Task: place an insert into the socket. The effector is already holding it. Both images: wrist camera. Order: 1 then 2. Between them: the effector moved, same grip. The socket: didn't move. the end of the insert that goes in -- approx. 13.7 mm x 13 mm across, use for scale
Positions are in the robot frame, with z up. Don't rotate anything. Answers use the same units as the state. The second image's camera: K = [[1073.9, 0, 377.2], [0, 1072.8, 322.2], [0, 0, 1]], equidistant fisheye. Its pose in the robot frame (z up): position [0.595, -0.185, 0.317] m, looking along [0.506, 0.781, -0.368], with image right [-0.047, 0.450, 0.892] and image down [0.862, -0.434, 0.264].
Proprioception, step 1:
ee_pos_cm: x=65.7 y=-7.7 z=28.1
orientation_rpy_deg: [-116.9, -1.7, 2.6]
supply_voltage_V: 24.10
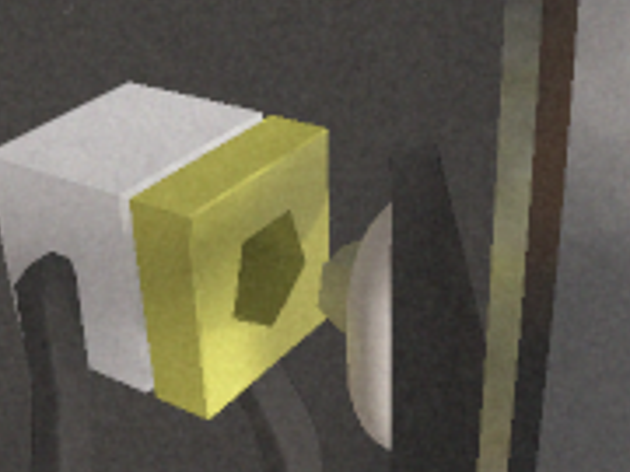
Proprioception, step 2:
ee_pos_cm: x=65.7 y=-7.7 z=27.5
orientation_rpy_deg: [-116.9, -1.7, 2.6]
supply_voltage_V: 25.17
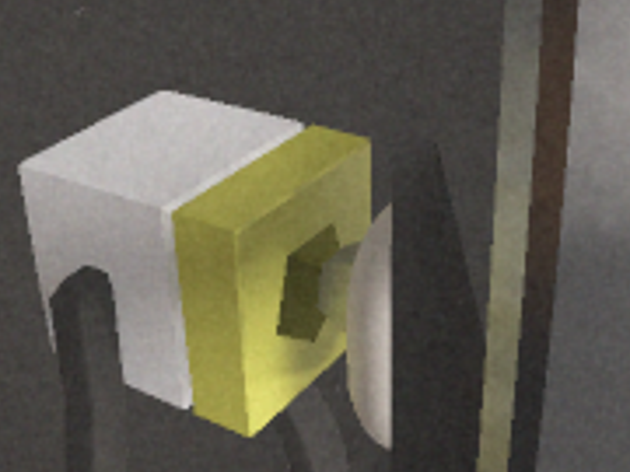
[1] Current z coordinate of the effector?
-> 27.5 cm
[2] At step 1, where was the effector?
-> x=65.7 y=-7.7 z=28.1
